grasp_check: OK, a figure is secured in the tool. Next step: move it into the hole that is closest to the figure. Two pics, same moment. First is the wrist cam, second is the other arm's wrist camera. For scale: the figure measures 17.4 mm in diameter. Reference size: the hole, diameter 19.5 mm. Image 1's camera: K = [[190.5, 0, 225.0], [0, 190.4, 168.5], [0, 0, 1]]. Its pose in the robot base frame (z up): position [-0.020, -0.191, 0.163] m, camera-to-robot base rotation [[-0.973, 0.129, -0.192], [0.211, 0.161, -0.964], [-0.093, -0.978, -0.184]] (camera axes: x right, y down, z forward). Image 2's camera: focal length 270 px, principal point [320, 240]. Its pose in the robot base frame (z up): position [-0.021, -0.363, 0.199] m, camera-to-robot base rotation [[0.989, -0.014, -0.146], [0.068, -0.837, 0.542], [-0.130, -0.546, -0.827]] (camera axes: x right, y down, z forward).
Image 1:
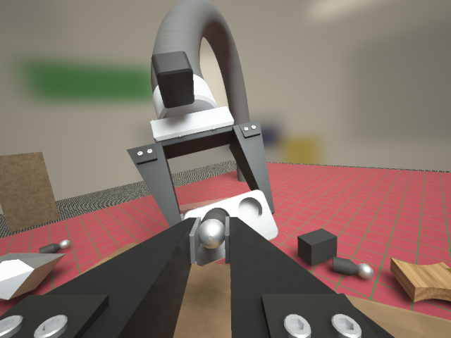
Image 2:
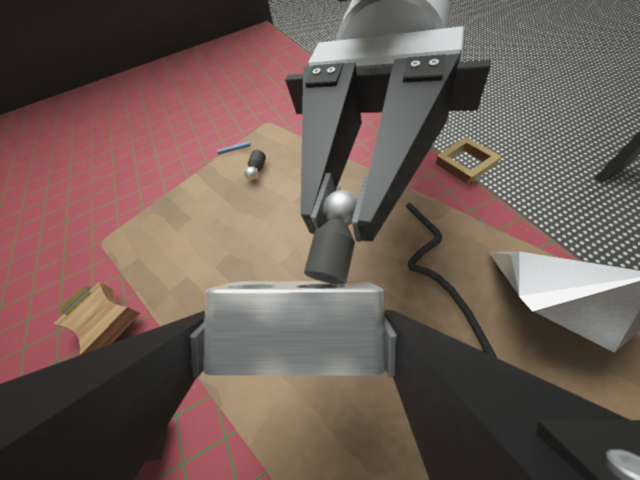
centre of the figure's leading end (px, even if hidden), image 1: [215, 220]
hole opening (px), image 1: [217, 220]
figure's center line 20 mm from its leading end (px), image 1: [213, 228]
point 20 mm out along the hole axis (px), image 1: [221, 218]
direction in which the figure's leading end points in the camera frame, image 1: [0.02, 0.04, 1.00]
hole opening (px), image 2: [320, 286]
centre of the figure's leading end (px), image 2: [324, 278]
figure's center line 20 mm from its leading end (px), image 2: [335, 232]
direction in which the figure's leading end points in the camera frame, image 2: [-0.24, 0.92, -0.30]
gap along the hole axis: 3 mm
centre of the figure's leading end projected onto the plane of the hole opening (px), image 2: [324, 286]
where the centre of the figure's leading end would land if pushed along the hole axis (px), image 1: [215, 220]

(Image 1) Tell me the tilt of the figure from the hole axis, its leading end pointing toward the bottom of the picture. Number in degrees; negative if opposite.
-17.6

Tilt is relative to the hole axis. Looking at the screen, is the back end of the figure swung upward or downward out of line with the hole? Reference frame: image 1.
downward

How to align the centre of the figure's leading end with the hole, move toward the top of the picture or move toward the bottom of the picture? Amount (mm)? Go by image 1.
0 mm

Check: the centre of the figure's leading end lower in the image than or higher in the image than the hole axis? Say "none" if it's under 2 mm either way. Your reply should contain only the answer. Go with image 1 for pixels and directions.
none

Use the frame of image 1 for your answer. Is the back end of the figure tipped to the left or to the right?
left

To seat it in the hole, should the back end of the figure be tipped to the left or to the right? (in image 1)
right

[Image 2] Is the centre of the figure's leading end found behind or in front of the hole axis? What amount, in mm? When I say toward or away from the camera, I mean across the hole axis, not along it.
1 mm in front
